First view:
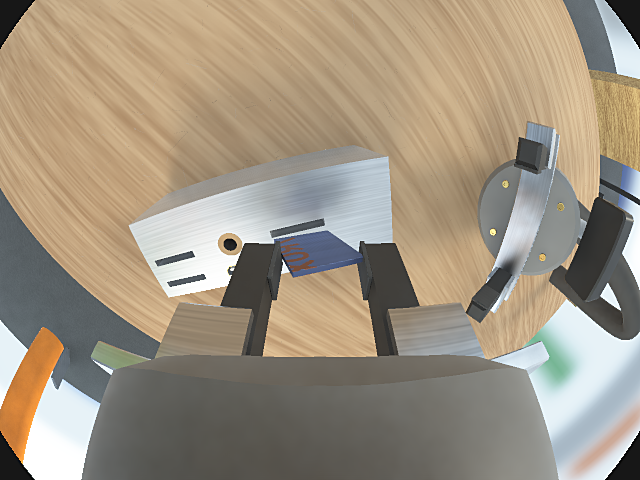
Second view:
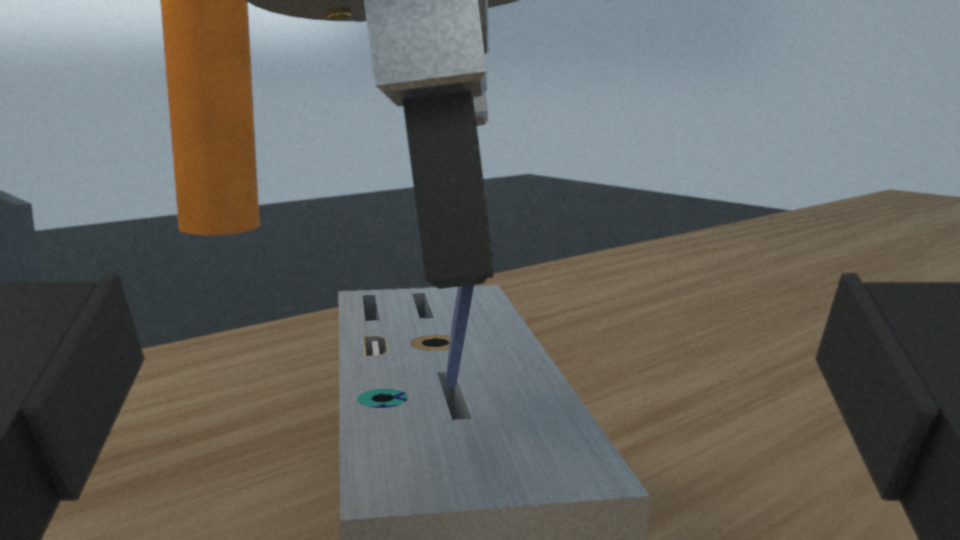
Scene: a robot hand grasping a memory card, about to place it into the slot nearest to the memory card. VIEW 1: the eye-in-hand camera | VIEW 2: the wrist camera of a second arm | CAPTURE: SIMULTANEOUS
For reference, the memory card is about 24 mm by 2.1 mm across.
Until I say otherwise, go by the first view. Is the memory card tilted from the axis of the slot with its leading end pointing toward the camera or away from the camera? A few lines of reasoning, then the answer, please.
Leading end at [301, 236]
30 mm back along its center line: [328, 264]
If it were straight, that would be at [310, 280]
The difference has a component of 10.2 px toward the camera
At about 2.51 px/mm, that's 10.2 / 2.51 = 4.1 mm
Its tail end leans asin(4.1 / 30) = 8° that way, so its leading end points away from the camera
=> away
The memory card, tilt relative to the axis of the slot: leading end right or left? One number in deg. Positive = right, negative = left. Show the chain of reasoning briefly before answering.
Leading end at [301, 236]
30 mm back along its center line: [328, 264]
If it were straight, that would be at [310, 280]
The difference has a component of 20.6 px right
At about 3.17 px/mm, that's 20.6 / 3.17 = 6.5 mm
Its tail end leans asin(6.5 / 30) = 13° that way, so its leading end points left
=> -13
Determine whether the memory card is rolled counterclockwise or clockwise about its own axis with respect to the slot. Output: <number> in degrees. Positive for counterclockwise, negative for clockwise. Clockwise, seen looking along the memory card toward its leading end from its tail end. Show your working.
Across its leading end, its midline runs from [273, 241] to [327, 232]
Matched to the slot, that would run from [274, 245] to [326, 228]
So it's rolled about 9° clockwise
=> -9
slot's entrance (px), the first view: [297, 228]
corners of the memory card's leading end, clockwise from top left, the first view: [273, 239], [327, 230], [327, 234], [274, 243]
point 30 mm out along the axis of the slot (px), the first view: [304, 264]
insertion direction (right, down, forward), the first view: [-0.16, -0.47, 0.87]
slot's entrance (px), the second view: [453, 394]
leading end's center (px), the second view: [453, 354]
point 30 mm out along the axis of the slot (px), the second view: [452, 252]
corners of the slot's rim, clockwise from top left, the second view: [437, 372], [454, 371], [471, 418], [452, 419]
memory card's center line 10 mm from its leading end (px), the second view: [461, 311]
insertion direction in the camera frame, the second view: [0.00, 0.97, 0.24]
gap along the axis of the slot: 9.0 mm
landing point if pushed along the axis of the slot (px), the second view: [453, 396]
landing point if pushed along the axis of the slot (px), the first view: [299, 227]
